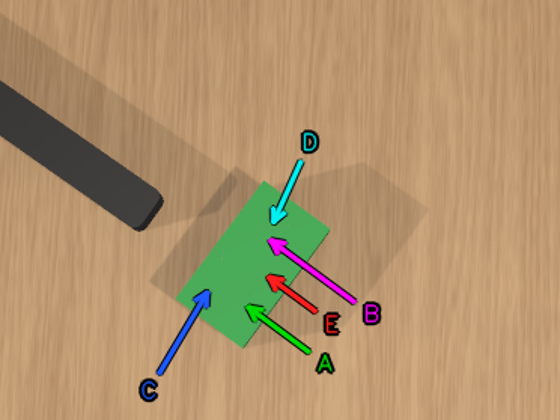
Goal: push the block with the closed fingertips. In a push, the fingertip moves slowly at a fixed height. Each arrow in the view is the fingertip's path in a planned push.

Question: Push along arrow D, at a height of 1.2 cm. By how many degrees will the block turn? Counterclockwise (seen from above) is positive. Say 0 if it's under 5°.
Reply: 0
